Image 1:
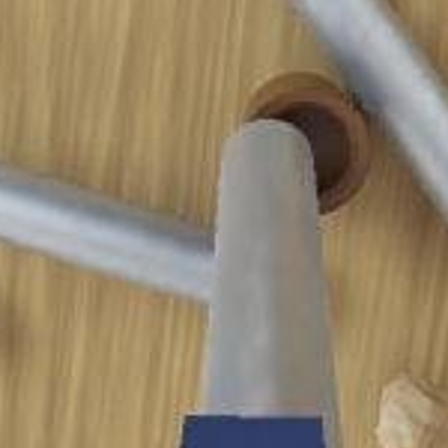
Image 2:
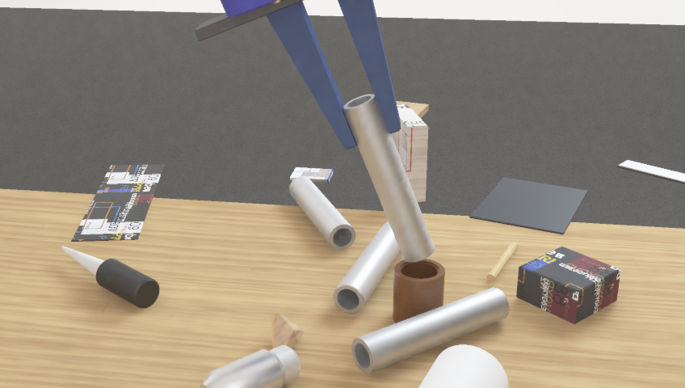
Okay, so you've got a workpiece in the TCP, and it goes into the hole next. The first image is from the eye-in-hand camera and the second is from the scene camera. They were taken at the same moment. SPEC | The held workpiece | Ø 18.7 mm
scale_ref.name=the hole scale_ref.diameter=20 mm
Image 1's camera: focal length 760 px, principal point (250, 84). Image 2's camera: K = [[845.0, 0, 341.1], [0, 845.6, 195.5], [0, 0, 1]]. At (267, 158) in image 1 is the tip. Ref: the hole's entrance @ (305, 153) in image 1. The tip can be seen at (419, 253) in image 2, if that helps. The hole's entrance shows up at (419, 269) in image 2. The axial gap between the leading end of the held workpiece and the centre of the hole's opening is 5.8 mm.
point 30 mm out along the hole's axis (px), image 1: (314, 190)
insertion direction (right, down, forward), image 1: [0.02, -0.13, 0.99]
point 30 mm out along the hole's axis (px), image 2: (421, 219)
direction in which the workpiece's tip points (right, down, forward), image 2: [0.37, 0.86, 0.35]
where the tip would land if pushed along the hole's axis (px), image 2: (419, 262)
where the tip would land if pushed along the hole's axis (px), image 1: (267, 152)
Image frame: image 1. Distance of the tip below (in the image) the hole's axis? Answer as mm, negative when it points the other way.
-0.3
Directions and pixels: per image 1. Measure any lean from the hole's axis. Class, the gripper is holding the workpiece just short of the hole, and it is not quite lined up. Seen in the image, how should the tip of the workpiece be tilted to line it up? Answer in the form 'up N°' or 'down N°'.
down 21°
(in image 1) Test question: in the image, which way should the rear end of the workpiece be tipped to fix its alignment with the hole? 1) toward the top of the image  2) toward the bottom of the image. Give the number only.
1
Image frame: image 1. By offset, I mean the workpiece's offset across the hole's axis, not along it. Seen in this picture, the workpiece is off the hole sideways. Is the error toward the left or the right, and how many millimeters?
Toward the left, 8.2 mm
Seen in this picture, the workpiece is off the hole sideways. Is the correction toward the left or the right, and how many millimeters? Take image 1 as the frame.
Toward the right, 8.2 mm
